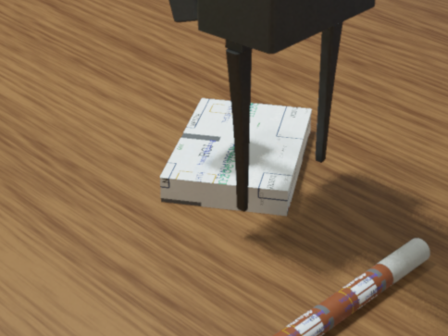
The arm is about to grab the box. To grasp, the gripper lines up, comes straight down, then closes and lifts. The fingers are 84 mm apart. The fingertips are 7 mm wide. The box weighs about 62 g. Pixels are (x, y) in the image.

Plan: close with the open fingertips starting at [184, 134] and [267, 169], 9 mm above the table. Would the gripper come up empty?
Yes.
